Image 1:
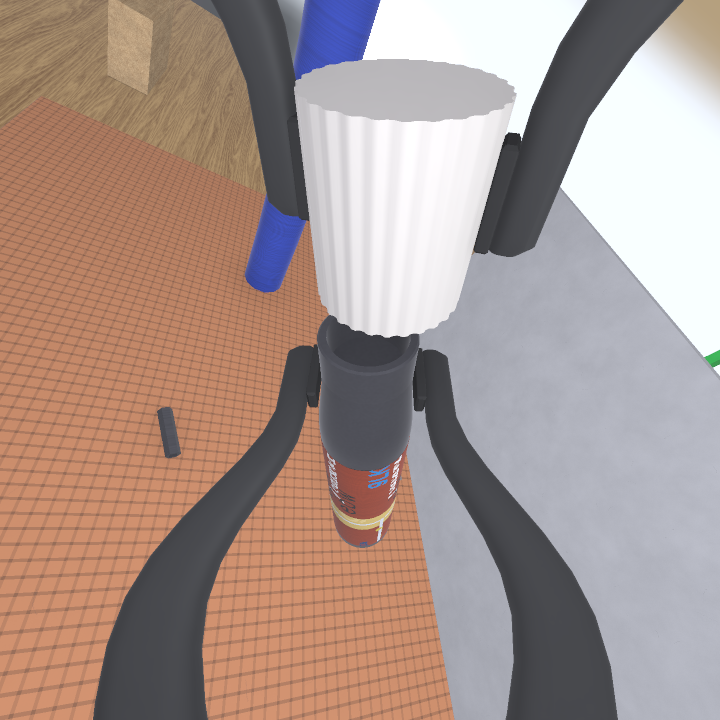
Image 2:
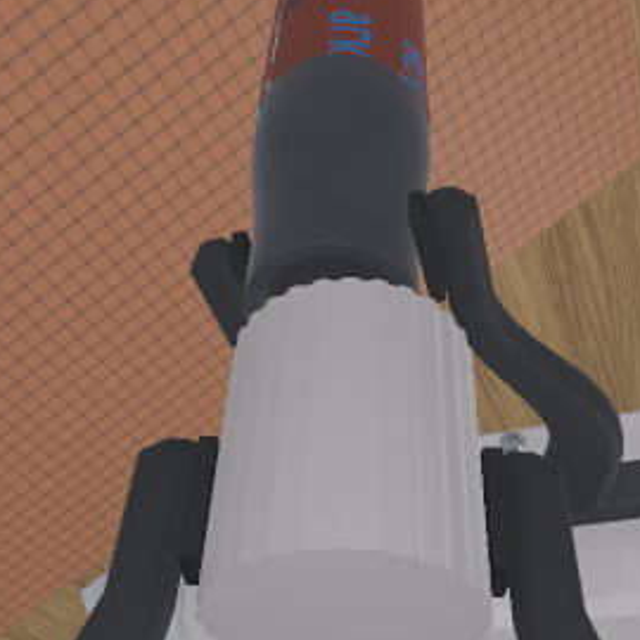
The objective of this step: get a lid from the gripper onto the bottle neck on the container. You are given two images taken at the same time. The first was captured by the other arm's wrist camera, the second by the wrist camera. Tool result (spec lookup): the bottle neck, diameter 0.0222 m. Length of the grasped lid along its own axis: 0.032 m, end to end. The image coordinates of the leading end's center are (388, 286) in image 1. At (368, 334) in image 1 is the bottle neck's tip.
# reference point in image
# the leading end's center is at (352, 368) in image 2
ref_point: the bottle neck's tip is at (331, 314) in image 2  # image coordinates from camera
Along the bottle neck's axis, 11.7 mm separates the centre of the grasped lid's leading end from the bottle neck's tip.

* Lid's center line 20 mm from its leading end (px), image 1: (396, 179)
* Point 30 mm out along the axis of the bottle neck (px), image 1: (373, 193)
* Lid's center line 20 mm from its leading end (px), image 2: (347, 516)
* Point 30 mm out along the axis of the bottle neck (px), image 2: (318, 512)
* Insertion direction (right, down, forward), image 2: [0.03, -0.79, 0.61]
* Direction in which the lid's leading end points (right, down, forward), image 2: [0.03, -0.81, 0.59]
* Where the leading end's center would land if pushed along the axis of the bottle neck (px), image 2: (355, 300)
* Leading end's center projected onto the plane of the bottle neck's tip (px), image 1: (384, 329)
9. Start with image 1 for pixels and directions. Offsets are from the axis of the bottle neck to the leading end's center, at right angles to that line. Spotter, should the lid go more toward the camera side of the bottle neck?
Yes
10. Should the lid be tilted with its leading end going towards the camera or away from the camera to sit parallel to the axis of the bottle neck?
Towards
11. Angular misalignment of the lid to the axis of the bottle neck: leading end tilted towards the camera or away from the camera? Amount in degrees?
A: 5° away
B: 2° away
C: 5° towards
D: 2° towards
B
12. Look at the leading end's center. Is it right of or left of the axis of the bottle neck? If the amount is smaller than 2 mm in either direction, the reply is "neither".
Right
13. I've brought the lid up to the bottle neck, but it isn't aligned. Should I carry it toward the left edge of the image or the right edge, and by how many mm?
The left edge, 3 mm
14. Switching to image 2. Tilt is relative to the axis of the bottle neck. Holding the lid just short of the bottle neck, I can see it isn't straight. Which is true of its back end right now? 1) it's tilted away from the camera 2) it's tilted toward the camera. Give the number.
1
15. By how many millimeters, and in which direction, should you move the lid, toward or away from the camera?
3 mm away from the camera
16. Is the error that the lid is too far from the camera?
No
